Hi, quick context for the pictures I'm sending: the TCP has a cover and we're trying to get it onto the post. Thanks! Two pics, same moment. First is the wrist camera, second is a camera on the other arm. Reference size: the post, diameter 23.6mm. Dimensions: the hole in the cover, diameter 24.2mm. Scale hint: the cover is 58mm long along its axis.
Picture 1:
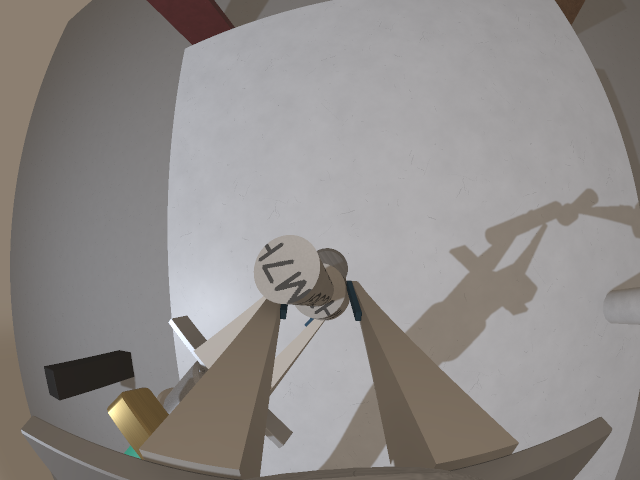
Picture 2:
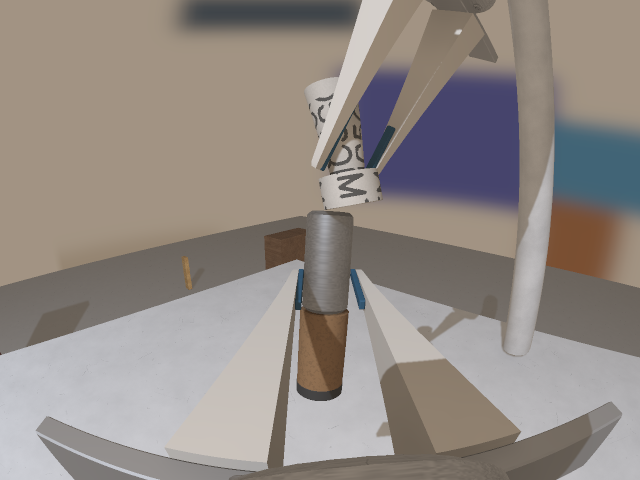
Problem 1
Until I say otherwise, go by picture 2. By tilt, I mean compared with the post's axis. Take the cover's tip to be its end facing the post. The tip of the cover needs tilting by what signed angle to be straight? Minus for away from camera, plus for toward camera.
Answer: +5°
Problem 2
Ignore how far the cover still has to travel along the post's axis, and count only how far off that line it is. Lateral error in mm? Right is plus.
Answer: 11.0 mm
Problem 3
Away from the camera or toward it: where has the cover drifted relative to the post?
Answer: Toward it
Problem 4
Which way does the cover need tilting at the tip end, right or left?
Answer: Left
